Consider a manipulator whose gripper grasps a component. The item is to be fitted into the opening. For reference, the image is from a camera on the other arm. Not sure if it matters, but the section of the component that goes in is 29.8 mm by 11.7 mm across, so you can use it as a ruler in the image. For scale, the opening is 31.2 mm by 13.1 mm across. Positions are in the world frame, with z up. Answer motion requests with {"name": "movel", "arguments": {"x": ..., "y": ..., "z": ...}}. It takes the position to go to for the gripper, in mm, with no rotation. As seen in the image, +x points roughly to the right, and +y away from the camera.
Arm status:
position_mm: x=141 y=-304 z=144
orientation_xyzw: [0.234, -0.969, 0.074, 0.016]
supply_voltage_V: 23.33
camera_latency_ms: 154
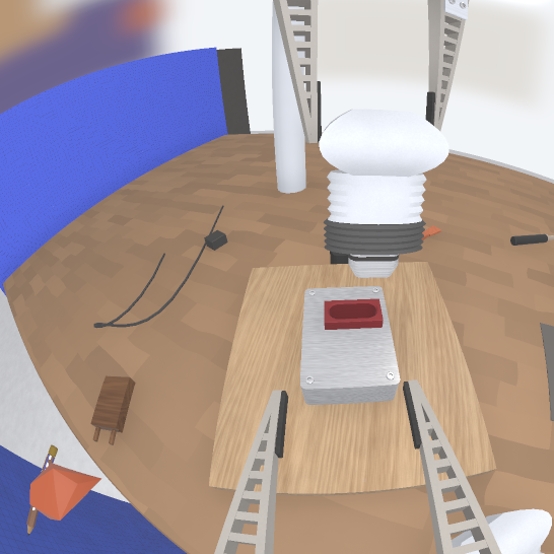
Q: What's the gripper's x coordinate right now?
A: 141 mm

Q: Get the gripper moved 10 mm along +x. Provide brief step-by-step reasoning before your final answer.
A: Now at x=141 y=-304 z=144
Move by x=10 y=0 z=0
x: 141 + 10 = 151
y: -304 + 0 = -304
z: 144 + 0 = 144
So: {"name": "movel", "arguments": {"x": 151, "y": -304, "z": 144}}

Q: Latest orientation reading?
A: [0.234, -0.969, 0.074, 0.016]
